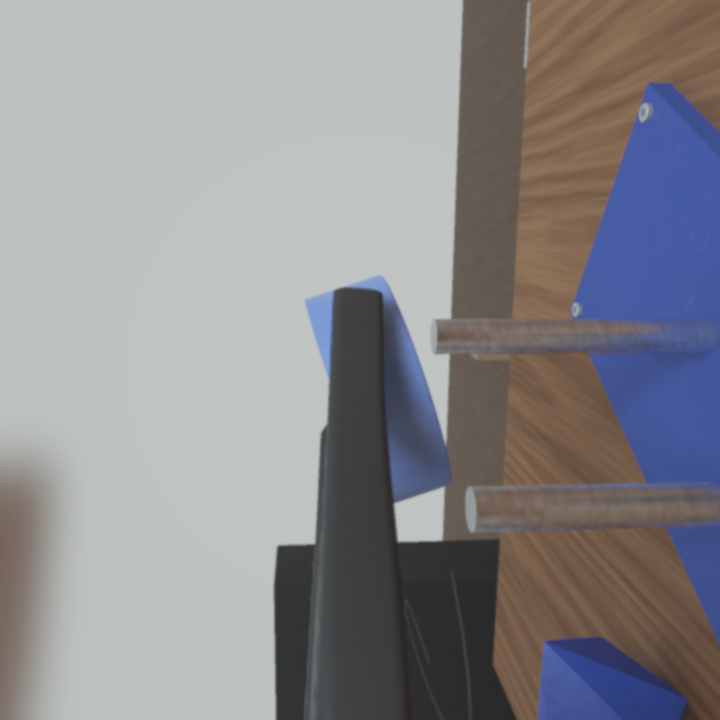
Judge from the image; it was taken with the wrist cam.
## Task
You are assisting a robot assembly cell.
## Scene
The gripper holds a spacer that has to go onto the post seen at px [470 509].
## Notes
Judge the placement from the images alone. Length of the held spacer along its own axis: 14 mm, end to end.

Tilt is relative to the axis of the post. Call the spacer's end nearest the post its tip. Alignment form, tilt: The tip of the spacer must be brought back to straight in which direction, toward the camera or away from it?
The tip must be brought back 5.5° away from the camera.
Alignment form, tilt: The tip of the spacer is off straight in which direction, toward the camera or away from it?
The tip is off straight by 5.5° toward the camera.
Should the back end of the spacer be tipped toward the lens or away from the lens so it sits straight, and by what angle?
Toward the lens, 5.5°
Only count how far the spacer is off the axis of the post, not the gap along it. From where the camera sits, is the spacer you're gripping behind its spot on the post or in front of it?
Behind
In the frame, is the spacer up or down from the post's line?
It's up from the line in the frame.
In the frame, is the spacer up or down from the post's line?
It's up from the line in the frame.
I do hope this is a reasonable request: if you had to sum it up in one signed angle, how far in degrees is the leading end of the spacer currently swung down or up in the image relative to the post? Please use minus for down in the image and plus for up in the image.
+17.6°
